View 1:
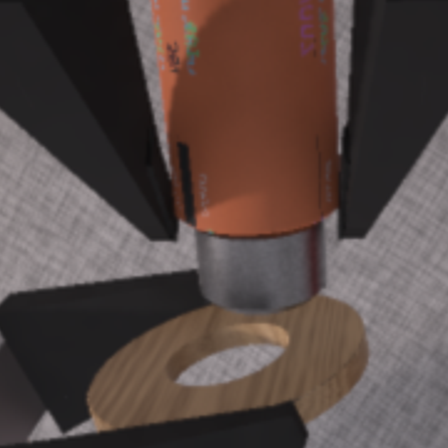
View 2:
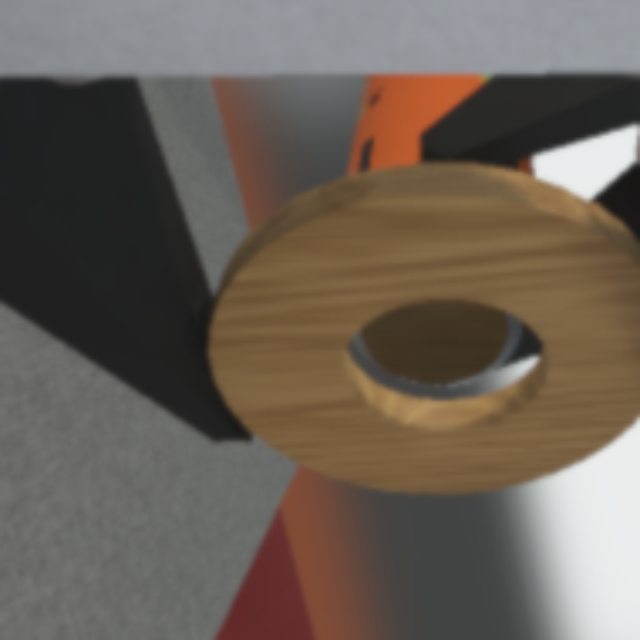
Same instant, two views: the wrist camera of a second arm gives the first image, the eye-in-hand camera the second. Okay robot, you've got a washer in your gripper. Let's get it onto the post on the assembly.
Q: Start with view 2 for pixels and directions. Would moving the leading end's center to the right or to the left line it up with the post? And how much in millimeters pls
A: Left, 1.5 mm
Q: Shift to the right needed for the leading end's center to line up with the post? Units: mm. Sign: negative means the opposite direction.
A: -1.5
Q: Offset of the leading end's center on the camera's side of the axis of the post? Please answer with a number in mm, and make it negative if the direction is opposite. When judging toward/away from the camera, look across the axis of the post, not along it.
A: 8.2
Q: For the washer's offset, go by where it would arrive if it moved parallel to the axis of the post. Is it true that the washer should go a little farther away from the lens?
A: Yes
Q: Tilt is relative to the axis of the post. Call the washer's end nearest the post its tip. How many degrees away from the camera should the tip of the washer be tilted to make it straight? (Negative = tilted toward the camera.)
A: 10°
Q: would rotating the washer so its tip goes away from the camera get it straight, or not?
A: yes
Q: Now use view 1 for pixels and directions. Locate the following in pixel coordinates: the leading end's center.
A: (227, 352)
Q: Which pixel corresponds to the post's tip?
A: (264, 290)
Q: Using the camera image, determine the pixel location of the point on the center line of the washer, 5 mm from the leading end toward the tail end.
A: (233, 374)
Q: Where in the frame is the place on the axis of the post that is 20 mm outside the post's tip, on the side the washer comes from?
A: (271, 379)
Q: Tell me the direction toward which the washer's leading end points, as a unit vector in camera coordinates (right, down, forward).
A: [-0.21, -0.93, -0.30]
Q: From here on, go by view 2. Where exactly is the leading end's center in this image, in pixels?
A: (446, 338)
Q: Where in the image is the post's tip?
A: (434, 329)
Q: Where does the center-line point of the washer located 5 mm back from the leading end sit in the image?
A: (446, 369)
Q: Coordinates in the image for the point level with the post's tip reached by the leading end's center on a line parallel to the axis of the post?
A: (448, 281)
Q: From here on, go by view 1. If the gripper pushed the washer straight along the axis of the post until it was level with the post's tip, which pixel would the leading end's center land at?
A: (221, 296)
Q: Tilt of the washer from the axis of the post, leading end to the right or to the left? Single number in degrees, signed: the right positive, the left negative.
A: -9
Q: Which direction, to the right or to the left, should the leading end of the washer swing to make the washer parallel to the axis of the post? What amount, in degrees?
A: Right, 9°
